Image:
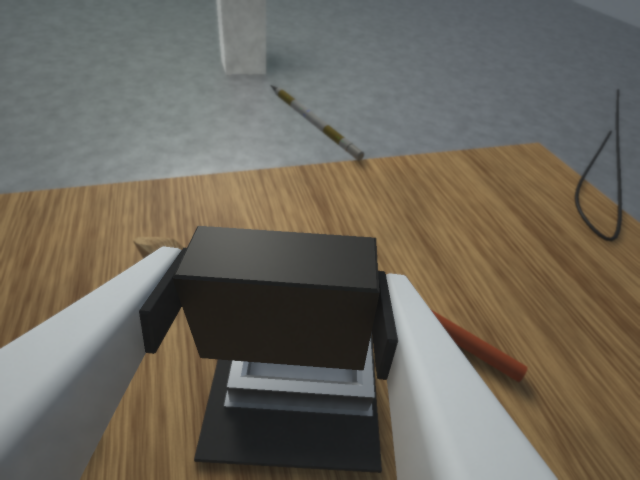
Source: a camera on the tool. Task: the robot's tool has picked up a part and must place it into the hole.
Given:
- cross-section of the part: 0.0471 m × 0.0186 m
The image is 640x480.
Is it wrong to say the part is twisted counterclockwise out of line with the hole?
Yes

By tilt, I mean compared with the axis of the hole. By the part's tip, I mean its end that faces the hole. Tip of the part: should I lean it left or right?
Left.

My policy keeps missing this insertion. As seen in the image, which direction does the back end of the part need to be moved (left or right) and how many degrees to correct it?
Right, 4 degrees

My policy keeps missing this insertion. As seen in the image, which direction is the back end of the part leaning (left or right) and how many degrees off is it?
Left, 4 degrees

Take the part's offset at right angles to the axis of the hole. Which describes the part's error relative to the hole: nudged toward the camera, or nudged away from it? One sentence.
It's nudged toward the camera.

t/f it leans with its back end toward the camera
false

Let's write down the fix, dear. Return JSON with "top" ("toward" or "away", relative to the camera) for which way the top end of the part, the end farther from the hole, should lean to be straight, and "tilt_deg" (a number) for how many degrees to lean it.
{"top": "toward", "tilt_deg": 3}

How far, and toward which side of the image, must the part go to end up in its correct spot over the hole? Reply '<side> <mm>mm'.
right 7.2mm
